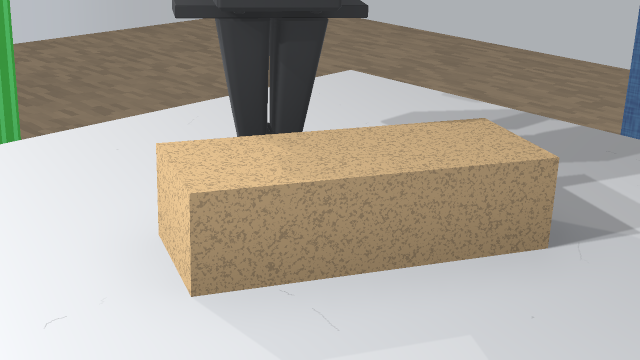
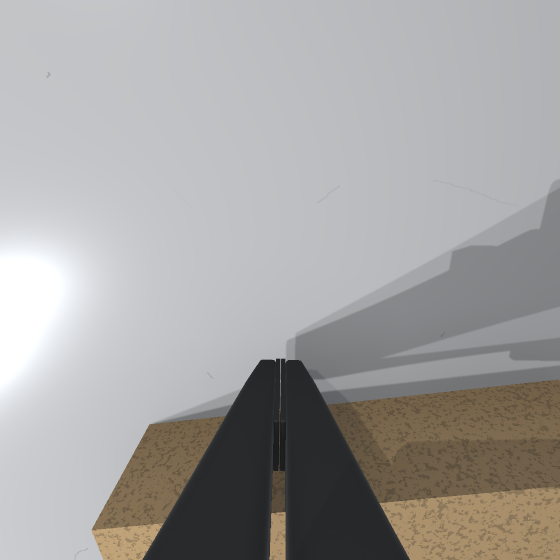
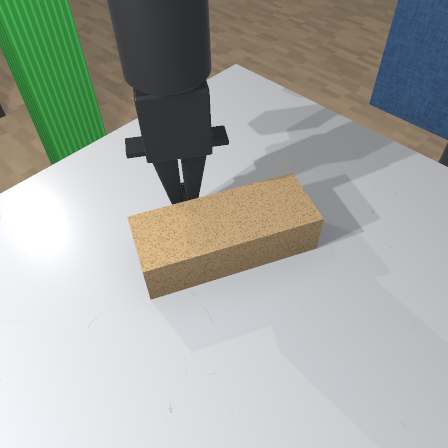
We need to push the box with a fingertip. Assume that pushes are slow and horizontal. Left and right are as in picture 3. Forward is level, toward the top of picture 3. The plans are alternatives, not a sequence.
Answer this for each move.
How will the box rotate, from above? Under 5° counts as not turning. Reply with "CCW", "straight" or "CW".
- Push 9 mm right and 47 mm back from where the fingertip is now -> CCW
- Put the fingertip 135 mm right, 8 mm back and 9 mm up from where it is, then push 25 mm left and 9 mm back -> straight
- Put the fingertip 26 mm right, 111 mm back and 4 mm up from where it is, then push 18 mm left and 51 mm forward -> CW
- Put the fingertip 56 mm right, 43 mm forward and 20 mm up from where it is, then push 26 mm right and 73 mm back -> CW
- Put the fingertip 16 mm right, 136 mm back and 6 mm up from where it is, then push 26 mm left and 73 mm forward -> CW
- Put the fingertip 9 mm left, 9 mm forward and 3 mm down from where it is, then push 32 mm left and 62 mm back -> CCW
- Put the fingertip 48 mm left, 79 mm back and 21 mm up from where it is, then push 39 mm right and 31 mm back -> CCW
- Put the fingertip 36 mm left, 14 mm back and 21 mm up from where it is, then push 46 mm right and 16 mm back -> CCW
